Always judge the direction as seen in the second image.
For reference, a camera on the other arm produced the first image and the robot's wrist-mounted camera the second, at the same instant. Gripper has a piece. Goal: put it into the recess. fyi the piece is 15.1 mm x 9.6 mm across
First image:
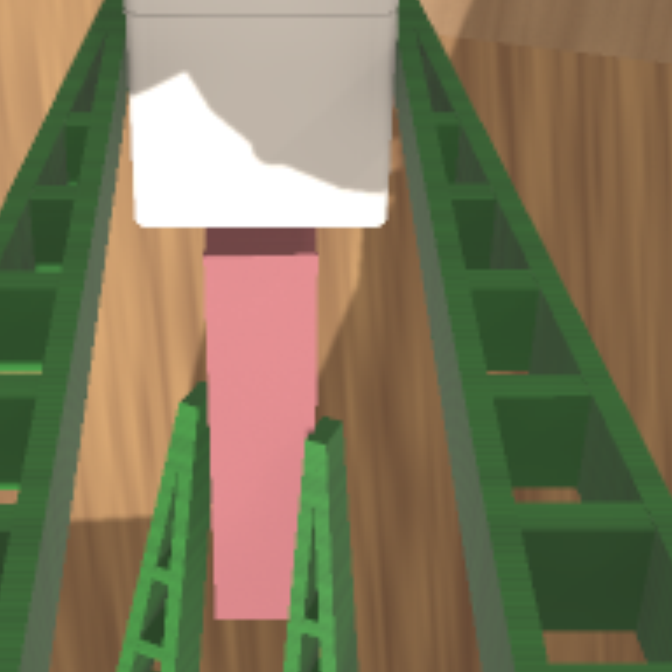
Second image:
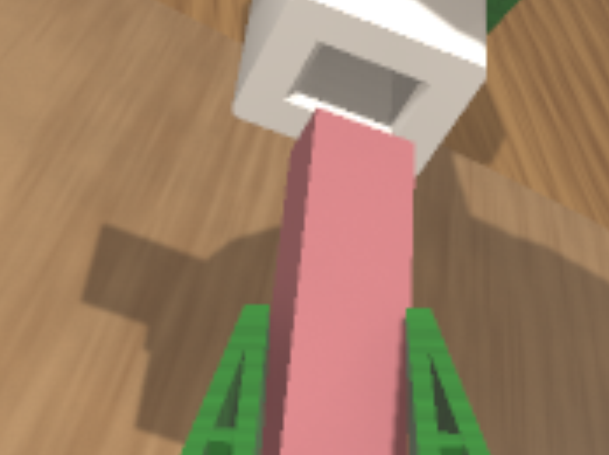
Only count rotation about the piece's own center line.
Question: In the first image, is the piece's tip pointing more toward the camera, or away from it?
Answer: toward
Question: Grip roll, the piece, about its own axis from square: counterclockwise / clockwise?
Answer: clockwise
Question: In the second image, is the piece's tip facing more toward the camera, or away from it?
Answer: away
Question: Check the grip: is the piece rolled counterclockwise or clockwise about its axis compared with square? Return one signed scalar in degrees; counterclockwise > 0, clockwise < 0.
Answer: -23
